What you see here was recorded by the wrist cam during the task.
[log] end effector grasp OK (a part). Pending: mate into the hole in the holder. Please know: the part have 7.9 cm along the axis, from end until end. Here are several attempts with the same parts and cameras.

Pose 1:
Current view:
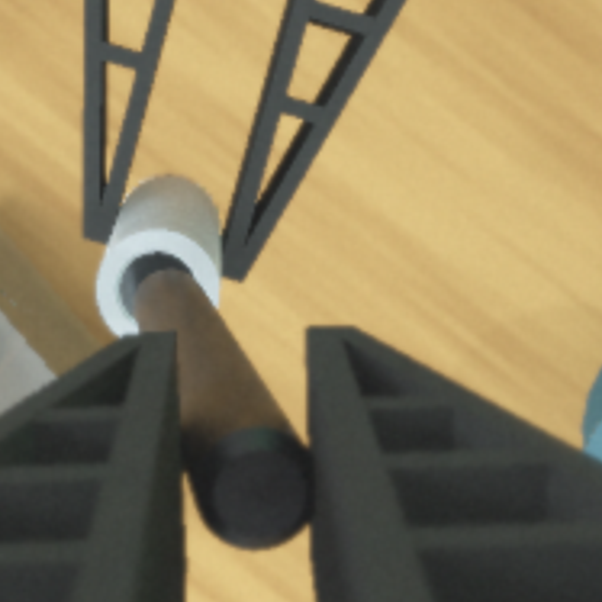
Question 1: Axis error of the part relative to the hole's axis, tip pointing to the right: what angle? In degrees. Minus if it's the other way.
-6

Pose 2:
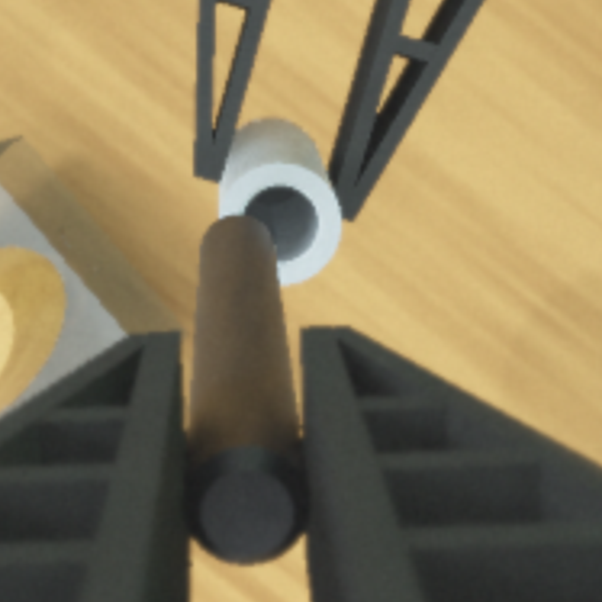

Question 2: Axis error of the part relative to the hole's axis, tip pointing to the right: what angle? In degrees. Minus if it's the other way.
0
